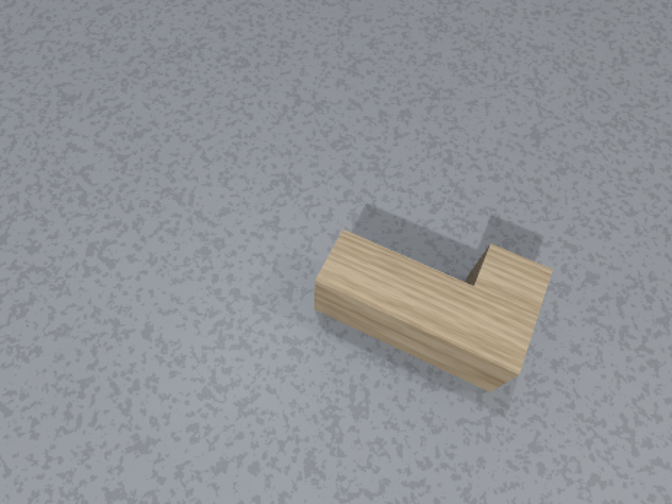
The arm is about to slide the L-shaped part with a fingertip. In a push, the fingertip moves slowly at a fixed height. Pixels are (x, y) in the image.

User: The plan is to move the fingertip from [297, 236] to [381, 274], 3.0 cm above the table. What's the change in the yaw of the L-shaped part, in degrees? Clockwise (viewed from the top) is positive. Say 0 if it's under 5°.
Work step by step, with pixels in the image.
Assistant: In the image, it goes mostly right.
The center of mass is at [434, 307]. Projected to the push's height, it's at [441, 296].
The push's line passes through the center of mass.
Pushing right, through the center of mass, slides it with almost no turn.
Answer: 0
